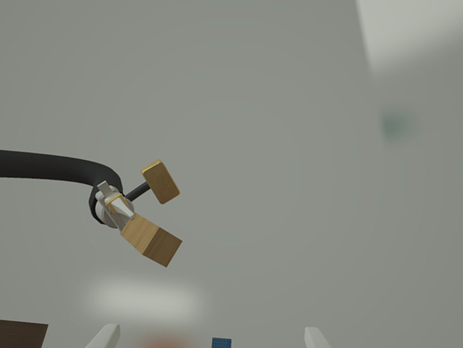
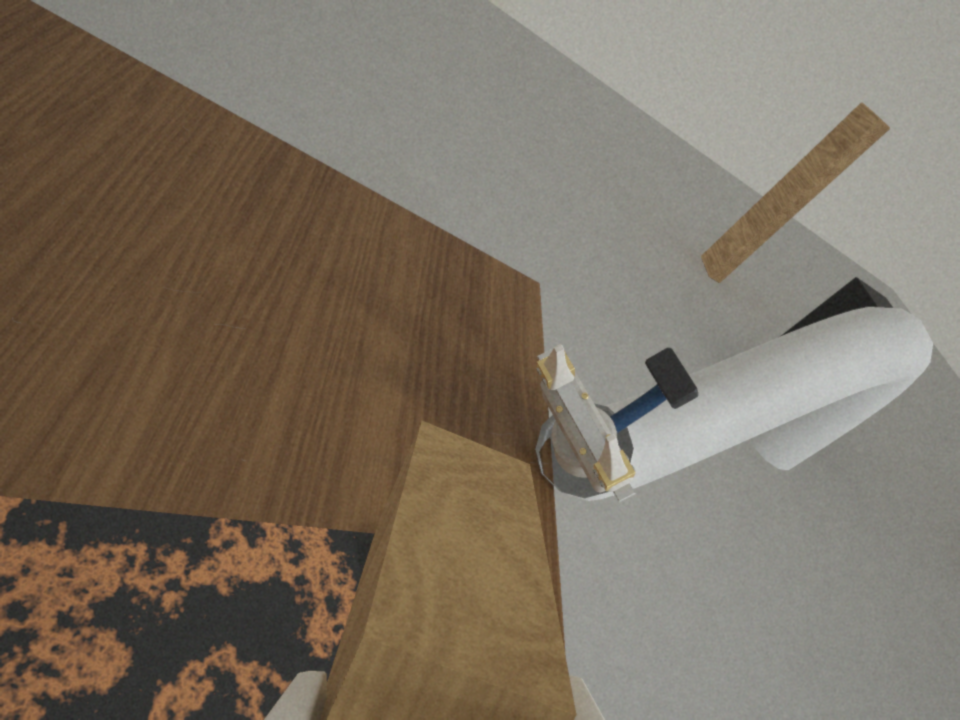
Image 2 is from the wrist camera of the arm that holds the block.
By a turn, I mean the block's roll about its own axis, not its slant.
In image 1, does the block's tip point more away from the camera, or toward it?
toward
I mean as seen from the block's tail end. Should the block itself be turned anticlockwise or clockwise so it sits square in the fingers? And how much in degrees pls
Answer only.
22° anticlockwise
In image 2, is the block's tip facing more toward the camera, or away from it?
away
